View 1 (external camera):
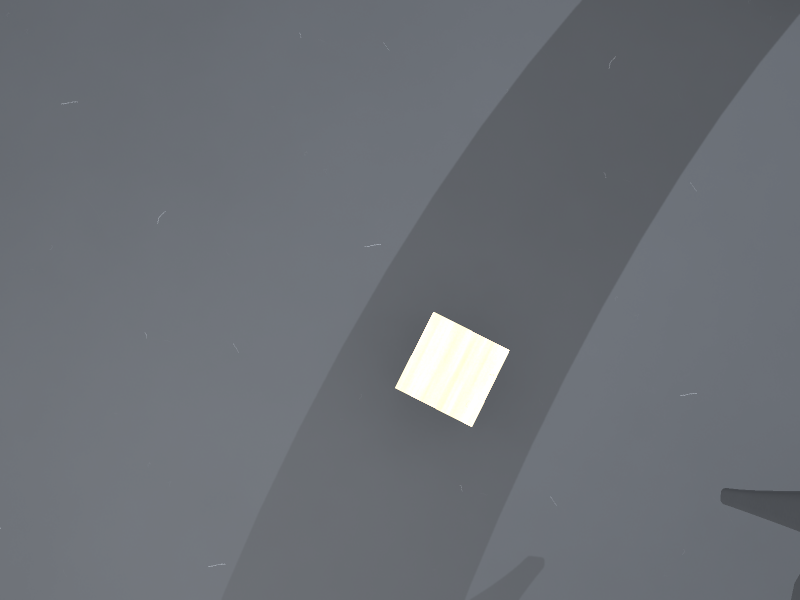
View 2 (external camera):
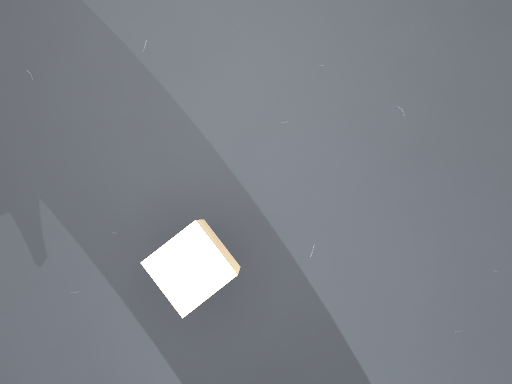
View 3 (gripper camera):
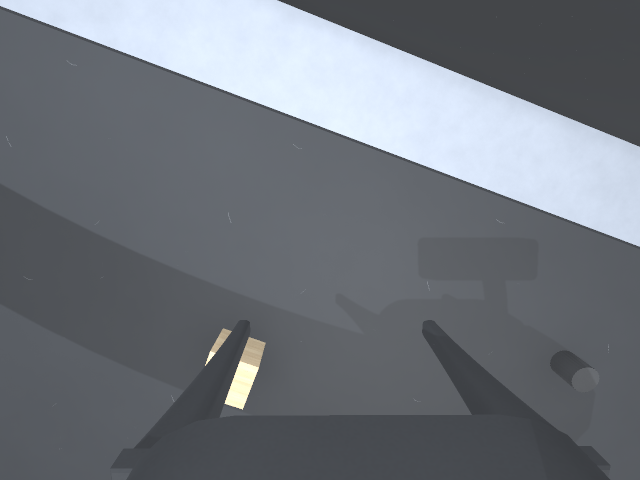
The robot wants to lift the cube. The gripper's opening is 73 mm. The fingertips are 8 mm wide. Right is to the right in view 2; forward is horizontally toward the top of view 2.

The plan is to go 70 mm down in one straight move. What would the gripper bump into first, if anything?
Nothing
